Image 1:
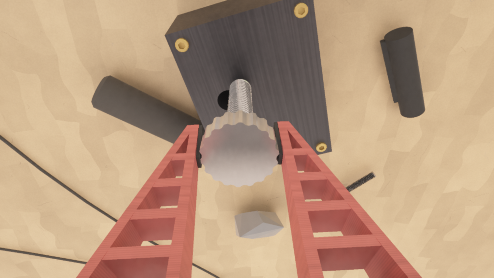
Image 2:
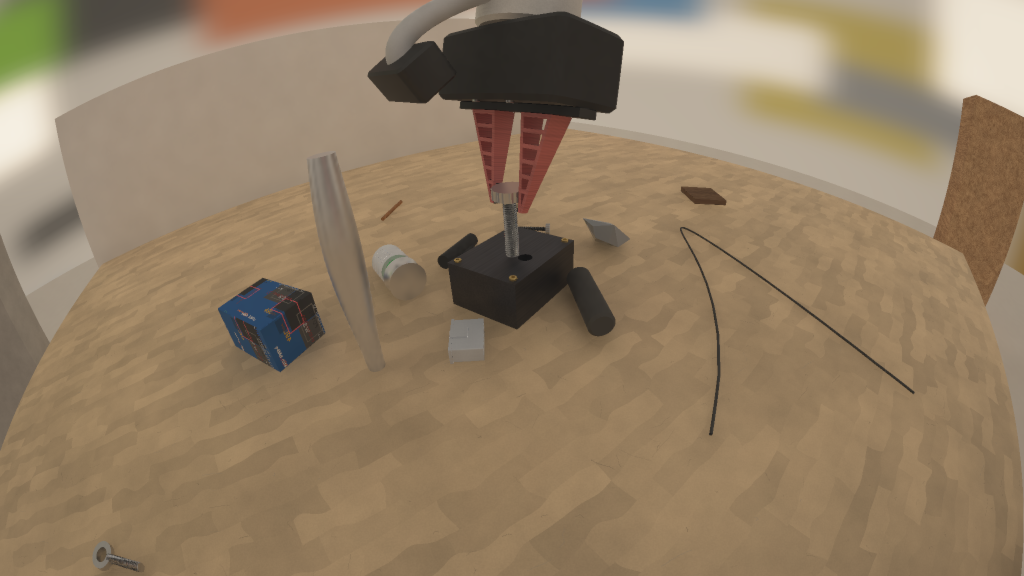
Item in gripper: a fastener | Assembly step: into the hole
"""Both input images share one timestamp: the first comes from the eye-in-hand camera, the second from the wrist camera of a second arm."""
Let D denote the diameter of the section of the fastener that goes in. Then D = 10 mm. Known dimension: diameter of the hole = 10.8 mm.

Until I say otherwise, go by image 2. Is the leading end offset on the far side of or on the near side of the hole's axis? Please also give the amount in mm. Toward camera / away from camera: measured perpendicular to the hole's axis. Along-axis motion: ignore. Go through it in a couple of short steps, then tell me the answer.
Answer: Image 2: leading end at (512, 254), hole at (525, 257)
Image 1: leading end at (240, 88), hole at (228, 100)
Let g be the gap along the axis, d the offset away from image 2's camera, and s the offset to the right in image 2
s ≈ -9.1 mm
In image 2 it looks 2.5 mm out along the axis: 0.89 g + 0.45 d + 0.01 s = 2.5
In image 1 it looks 5.2 mm across the axis (right is positive): 0.8 d - 0.6 s = 5.2
Solving: g = 3.1 mm, d = -0.3 mm
Final answer: 0.3 mm to the near side

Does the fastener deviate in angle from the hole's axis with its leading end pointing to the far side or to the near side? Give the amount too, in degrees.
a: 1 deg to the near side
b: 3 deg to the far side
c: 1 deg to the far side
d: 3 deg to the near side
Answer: b

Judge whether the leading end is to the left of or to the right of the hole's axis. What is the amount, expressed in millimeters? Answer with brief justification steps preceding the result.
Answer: Leading end at (512, 254), hole at (525, 257)
Gap along the axis ≈ 3.0 mm
Pushed straight in, it lands at (512, 258)
Its miss has a component of 12.4 px left
Scale that way ≈ 1.36 px/mm
Offset = 12.4 / 1.36 = 9.1 mm
Final answer: 9.1 mm left
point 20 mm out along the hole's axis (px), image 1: (228, 122)
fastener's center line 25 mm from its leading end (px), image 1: (239, 115)
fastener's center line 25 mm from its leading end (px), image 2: (510, 223)
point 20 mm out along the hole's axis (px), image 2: (524, 232)
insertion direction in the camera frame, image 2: [0.05, 0.85, 0.52]
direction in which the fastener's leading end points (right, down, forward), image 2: [0.05, 0.82, 0.57]
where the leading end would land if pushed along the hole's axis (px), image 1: (240, 86)

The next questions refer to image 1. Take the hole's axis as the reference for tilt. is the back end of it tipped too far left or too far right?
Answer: left
